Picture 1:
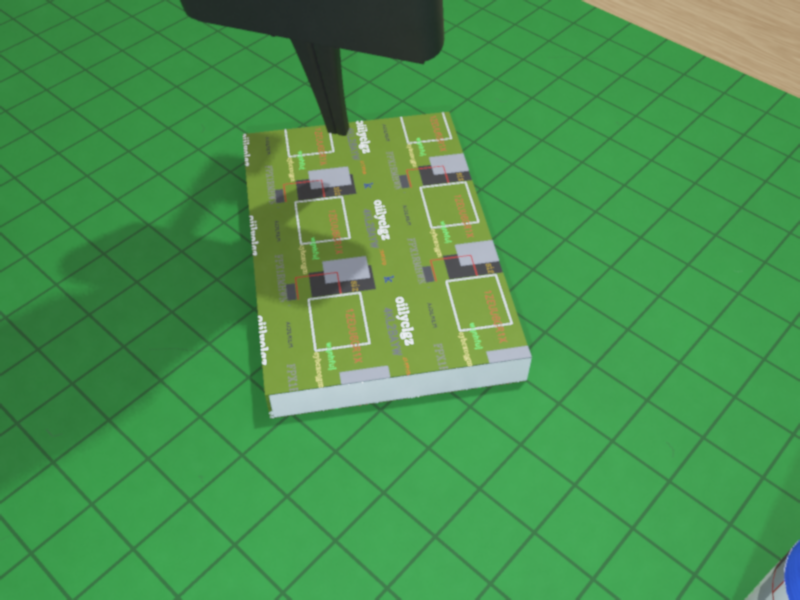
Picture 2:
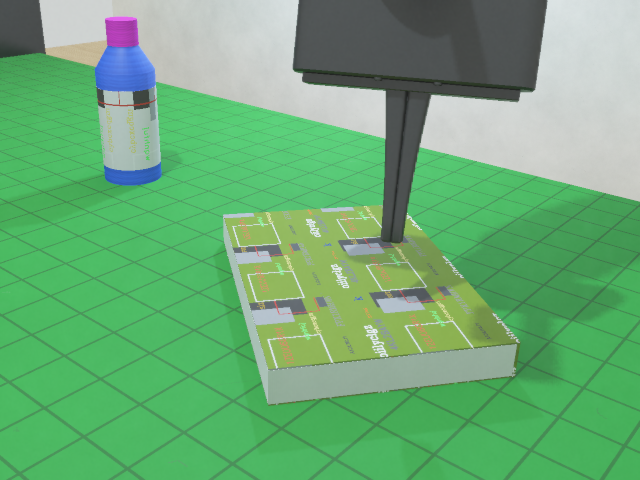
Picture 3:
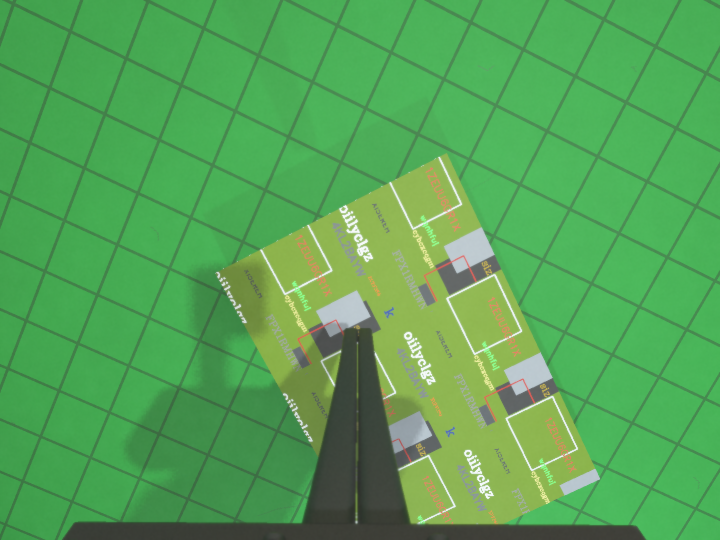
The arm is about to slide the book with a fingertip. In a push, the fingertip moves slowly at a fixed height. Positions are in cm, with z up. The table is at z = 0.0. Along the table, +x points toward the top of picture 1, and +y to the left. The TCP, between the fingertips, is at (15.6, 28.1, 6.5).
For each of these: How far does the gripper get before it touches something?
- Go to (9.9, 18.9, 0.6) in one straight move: About 8.5 cm
